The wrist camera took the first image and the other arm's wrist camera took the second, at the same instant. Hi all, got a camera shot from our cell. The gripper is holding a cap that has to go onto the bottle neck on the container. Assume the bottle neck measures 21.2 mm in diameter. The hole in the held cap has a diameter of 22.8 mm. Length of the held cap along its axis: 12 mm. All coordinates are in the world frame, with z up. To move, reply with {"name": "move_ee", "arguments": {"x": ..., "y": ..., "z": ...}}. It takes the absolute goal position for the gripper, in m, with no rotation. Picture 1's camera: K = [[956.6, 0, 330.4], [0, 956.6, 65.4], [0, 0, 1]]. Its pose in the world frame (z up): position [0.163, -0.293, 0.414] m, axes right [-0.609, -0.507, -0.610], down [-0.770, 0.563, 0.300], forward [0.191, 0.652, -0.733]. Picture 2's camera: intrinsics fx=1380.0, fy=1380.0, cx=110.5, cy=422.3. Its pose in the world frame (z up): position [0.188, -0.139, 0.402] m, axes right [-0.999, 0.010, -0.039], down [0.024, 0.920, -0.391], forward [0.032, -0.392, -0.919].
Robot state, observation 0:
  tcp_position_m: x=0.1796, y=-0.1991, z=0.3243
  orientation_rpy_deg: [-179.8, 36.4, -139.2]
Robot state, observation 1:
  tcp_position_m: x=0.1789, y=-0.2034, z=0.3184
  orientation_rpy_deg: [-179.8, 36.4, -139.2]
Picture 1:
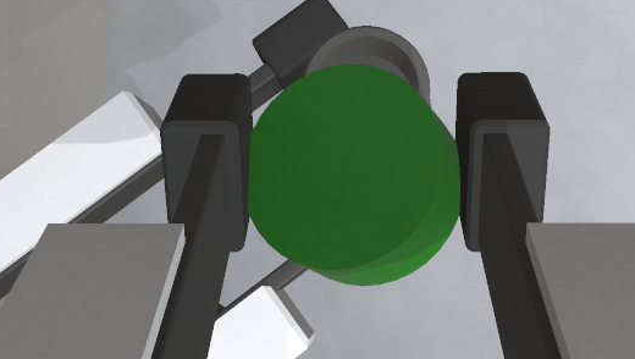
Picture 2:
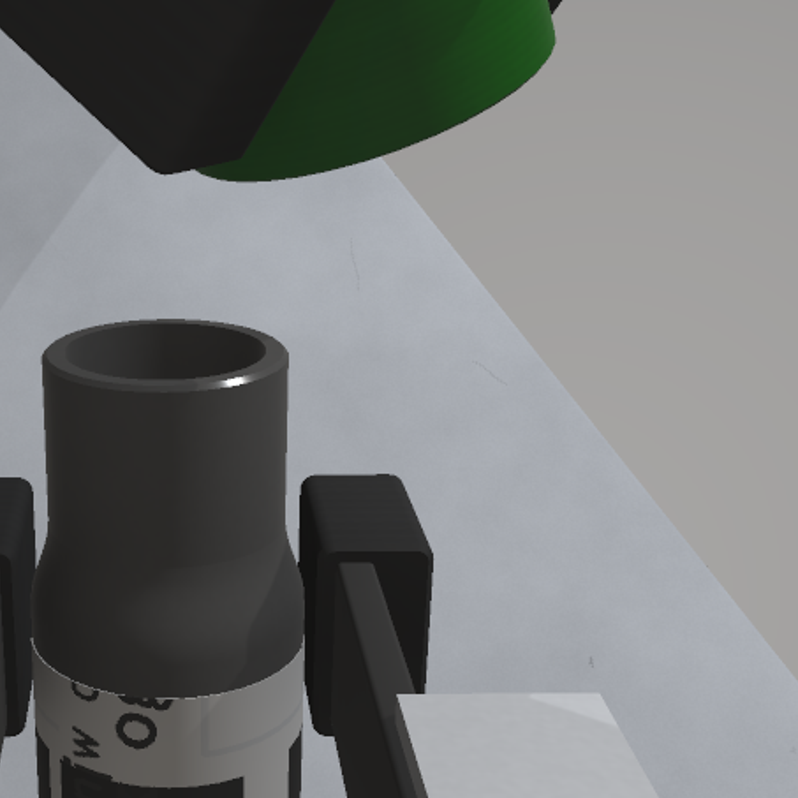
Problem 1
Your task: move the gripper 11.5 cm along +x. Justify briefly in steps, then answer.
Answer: Now at x=0.1789, y=-0.2034, z=0.3184
Move by x=0.1150, y=0.0000, z=0.0000
x: 0.1789 + 0.1150 = 0.2939
y: -0.2034 + 0.0000 = -0.2034
z: 0.3184 + 0.0000 = 0.3184
Answer: {"name": "move_ee", "arguments": {"x": 0.2939, "y": -0.2034, "z": 0.3184}}
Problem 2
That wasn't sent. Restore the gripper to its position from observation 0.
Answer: {"name": "move_ee", "arguments": {"x": 0.1796, "y": -0.1991, "z": 0.3243}}
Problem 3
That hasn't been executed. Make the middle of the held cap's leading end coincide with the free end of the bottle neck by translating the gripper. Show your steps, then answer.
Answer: Now at x=0.1789, y=-0.2034, z=0.3184
Move by x=0.0148, y=0.0087, z=-0.0229
x: 0.1789 + 0.0148 = 0.1937
y: -0.2034 + 0.0087 = -0.1947
z: 0.3184 - 0.0229 = 0.2955
Answer: {"name": "move_ee", "arguments": {"x": 0.1937, "y": -0.1947, "z": 0.2955}}
